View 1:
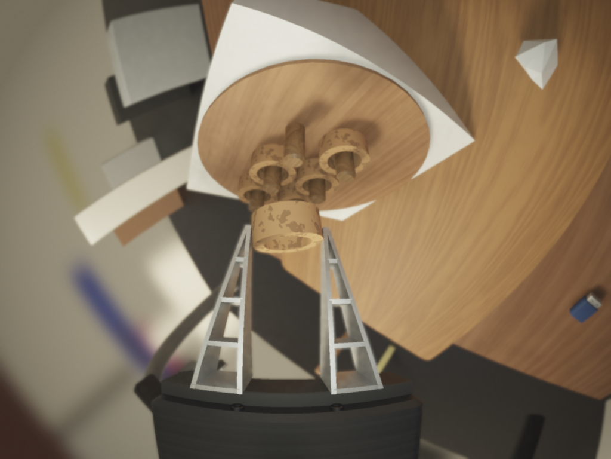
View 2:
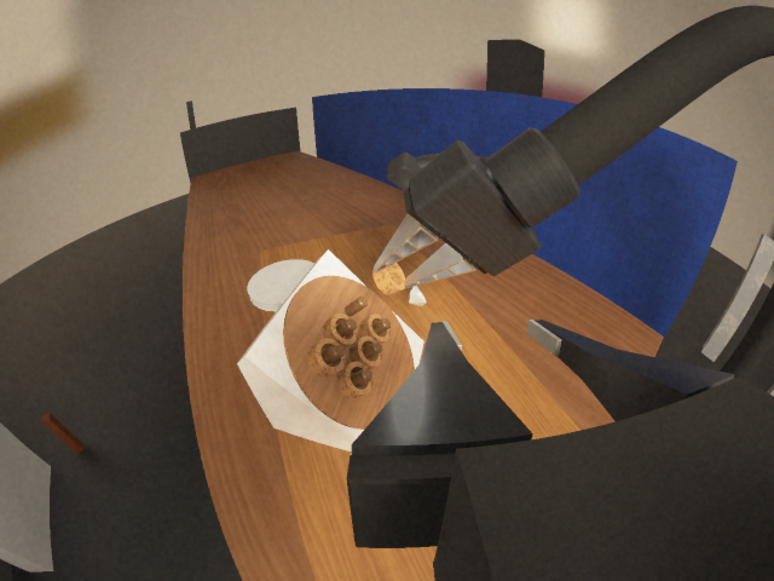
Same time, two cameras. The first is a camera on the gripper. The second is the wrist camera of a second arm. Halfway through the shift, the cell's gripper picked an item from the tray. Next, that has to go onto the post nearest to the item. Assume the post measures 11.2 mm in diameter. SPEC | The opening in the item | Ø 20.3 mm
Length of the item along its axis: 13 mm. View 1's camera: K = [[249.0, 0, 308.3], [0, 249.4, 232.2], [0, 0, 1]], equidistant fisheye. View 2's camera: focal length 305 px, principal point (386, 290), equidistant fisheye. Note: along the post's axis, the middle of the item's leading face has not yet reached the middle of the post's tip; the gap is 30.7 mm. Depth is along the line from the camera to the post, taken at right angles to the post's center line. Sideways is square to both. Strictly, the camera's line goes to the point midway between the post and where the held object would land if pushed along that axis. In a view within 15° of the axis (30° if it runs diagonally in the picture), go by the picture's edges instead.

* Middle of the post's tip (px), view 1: (294, 162)
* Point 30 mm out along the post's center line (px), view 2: (386, 285)
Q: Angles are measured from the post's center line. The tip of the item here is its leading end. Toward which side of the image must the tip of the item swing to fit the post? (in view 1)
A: Right
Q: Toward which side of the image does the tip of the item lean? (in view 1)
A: Left
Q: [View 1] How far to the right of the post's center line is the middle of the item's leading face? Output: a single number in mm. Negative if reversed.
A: -4
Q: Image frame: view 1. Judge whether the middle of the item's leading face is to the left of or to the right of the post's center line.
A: Left
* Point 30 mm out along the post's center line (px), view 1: (293, 217)
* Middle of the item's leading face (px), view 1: (285, 215)
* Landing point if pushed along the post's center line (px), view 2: (361, 296)
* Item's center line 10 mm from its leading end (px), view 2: (392, 275)
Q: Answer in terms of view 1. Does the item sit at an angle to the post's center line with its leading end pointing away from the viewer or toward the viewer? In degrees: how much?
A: 2° toward
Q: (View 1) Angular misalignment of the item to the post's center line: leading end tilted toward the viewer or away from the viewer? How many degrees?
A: 2° toward
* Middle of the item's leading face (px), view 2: (383, 280)
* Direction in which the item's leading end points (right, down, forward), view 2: [-0.77, 0.39, 0.51]
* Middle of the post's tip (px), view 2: (364, 300)
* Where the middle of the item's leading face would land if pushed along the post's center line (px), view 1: (287, 158)
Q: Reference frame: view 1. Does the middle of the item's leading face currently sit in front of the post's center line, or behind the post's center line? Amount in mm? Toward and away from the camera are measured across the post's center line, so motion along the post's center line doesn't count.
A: 4 mm in front
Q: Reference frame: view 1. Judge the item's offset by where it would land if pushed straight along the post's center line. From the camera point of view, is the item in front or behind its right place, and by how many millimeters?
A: In front, 4 mm
